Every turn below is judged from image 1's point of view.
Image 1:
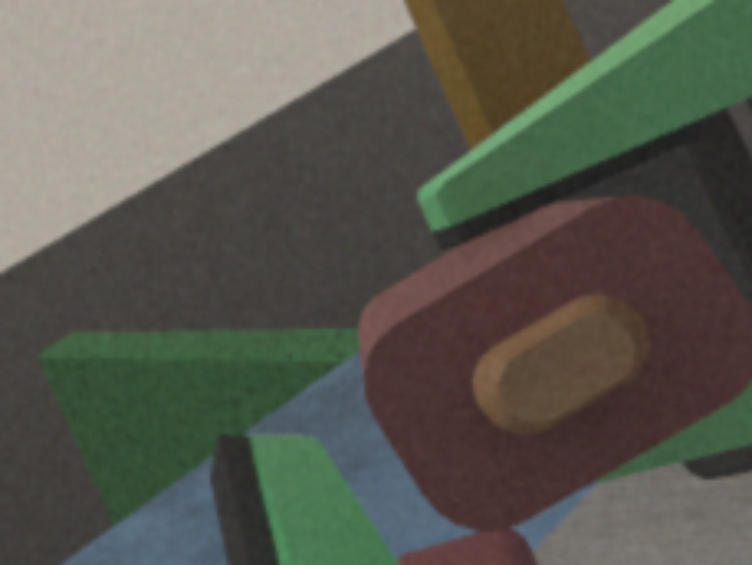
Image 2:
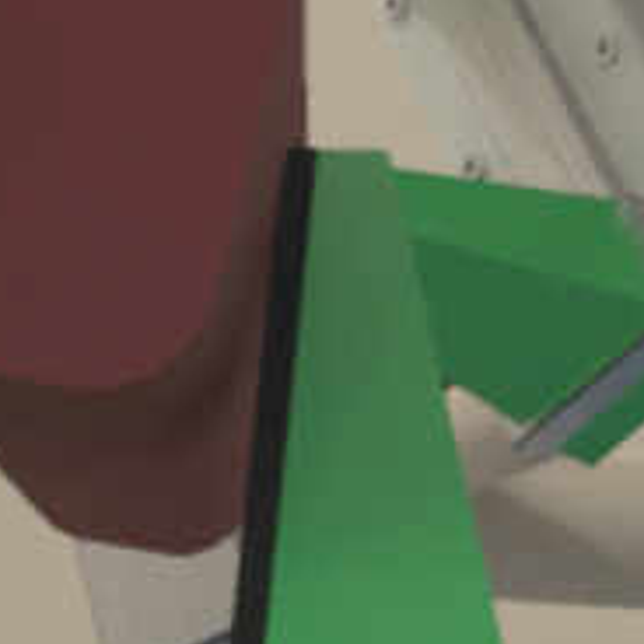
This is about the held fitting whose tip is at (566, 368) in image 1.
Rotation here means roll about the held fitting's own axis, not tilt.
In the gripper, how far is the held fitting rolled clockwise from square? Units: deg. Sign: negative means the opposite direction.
-8.9
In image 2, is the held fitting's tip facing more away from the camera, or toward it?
away
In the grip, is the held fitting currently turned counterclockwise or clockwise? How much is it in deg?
8.9° counterclockwise
